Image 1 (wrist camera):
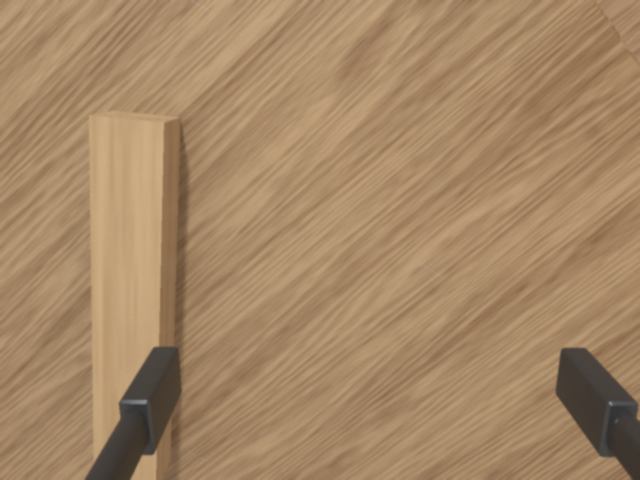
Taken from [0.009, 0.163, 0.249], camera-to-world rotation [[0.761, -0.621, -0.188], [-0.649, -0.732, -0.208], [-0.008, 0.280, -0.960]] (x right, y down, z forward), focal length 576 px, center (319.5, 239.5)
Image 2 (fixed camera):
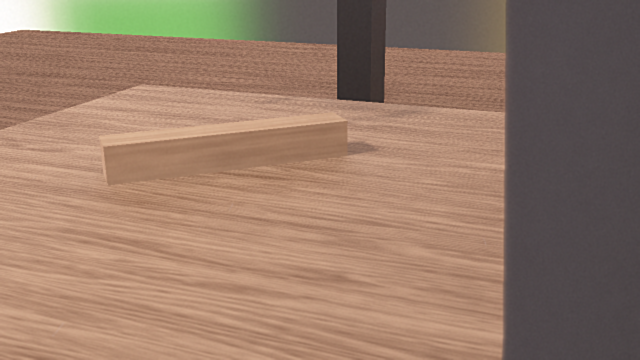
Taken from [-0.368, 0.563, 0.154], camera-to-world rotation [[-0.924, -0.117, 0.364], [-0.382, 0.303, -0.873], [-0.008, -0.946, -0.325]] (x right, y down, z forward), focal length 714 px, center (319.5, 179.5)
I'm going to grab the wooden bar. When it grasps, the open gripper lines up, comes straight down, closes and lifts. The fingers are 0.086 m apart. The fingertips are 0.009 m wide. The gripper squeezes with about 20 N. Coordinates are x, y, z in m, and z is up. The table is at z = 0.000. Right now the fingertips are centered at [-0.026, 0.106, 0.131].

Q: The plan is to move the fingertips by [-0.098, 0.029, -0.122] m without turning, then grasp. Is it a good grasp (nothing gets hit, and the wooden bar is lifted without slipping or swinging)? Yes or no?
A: Yes

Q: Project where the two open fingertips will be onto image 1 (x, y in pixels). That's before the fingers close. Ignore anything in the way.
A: [46, 318] and [235, 318]
